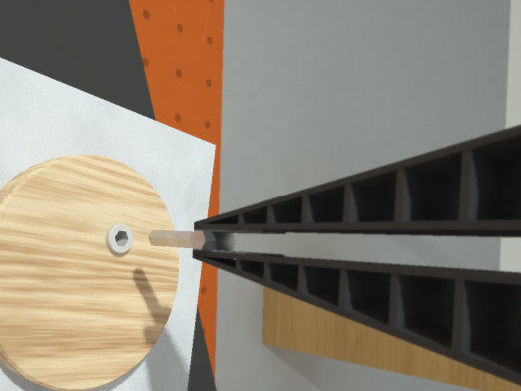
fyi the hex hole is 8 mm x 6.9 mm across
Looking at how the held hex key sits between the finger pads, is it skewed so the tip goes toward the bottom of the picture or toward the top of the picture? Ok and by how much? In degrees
0 deg
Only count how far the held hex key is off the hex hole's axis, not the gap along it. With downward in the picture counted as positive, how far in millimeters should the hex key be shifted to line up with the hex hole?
+1.0 mm
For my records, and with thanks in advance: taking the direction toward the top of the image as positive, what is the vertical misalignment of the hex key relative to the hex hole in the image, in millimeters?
+1.0 mm
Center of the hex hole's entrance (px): (121, 238)
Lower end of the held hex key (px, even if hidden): (153, 238)
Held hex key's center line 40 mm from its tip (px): (226, 242)
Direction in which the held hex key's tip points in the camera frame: [-0.71, -0.04, 0.71]
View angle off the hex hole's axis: 38 deg
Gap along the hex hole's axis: 21.3 mm
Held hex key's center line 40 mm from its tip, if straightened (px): (226, 241)
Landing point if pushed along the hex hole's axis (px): (122, 236)
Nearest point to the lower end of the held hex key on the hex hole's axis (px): (153, 240)
